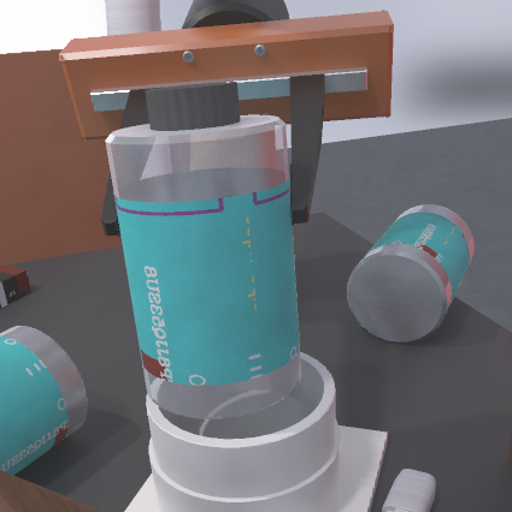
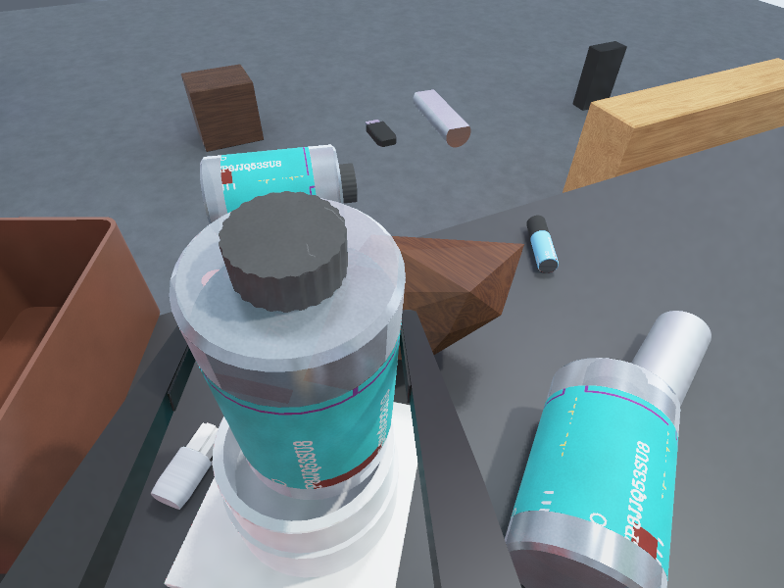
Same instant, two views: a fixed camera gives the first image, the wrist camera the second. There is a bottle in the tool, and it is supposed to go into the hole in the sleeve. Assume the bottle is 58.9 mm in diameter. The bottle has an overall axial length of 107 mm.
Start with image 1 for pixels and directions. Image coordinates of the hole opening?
(240, 388)
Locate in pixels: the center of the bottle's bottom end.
(224, 381)
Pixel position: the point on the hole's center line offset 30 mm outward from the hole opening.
(234, 319)
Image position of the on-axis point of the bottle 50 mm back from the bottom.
(210, 256)
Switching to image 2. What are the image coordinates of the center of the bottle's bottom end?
(317, 425)
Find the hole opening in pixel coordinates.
(305, 437)
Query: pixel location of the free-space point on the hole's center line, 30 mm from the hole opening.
(295, 398)
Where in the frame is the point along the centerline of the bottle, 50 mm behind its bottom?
(306, 359)
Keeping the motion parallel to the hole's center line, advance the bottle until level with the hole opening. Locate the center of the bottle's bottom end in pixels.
(319, 431)
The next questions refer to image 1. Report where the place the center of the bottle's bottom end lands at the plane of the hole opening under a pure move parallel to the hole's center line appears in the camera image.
(225, 392)
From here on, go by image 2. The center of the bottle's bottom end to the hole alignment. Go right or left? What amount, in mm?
Left, 6.0 mm
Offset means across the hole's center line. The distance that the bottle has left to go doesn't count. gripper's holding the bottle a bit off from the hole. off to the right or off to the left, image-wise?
to the right
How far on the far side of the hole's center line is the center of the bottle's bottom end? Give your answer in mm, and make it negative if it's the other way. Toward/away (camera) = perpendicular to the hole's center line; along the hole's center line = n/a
1.2
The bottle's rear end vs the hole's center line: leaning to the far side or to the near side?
Near side
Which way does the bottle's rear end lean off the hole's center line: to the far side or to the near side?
Near side
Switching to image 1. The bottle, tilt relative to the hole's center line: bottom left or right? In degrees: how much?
Right, 0.8°
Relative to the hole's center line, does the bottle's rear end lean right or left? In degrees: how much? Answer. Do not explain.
Left, 0.8°
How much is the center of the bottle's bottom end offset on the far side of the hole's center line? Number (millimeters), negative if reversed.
-1.8
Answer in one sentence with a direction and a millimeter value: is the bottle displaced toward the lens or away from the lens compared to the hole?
It is displaced 1.8 mm toward the lens.
